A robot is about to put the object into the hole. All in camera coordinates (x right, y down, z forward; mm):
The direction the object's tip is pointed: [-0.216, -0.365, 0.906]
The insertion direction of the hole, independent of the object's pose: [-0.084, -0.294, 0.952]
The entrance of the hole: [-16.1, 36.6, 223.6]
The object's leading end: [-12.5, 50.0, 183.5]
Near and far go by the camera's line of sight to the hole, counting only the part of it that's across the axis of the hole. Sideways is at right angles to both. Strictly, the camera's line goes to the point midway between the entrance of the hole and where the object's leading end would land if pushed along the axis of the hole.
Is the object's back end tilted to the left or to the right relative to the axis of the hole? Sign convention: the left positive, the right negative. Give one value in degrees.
-7.6
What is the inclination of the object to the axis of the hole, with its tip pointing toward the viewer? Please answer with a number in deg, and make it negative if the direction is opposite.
+4.8
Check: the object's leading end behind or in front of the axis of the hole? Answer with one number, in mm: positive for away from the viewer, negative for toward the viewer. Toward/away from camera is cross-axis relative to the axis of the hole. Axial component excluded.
+1.0
